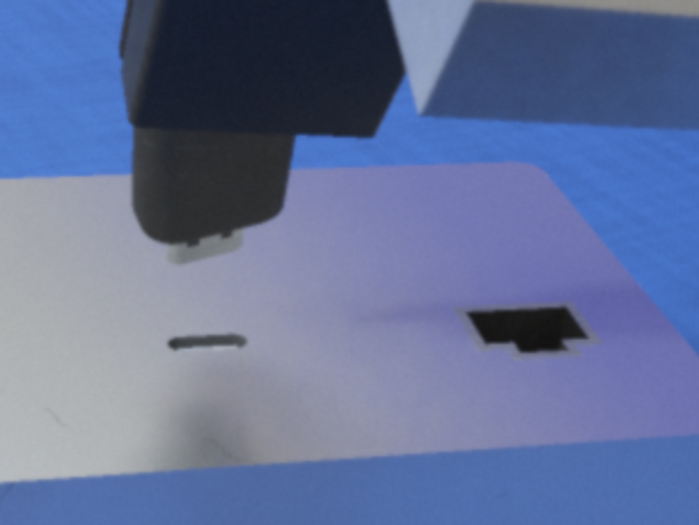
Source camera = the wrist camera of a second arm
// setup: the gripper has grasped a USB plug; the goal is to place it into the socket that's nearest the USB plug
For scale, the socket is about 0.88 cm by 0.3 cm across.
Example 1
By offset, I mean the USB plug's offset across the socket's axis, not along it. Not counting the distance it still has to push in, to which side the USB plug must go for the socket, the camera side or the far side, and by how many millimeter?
To the camera side, 1.3 mm.
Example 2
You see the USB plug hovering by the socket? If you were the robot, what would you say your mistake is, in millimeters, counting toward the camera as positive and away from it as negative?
-1.3 mm
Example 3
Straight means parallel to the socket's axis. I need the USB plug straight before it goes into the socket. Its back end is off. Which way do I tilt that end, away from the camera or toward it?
Away from the camera.
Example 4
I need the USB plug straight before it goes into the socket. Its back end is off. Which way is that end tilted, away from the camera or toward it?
Toward the camera.
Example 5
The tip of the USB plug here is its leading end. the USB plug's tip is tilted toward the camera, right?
no
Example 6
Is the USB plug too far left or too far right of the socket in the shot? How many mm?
Left, 0.7 mm
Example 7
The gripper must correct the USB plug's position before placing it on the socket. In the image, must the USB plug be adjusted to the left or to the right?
To the right
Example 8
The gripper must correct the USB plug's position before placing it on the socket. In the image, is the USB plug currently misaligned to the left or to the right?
To the left
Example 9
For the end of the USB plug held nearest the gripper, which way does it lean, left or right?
right
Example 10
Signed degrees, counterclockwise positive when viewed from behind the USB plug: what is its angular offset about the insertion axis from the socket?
+12
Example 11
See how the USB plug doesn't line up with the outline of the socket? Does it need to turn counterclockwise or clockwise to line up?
clockwise
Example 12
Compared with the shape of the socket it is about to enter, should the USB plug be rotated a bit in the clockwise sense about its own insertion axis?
Yes
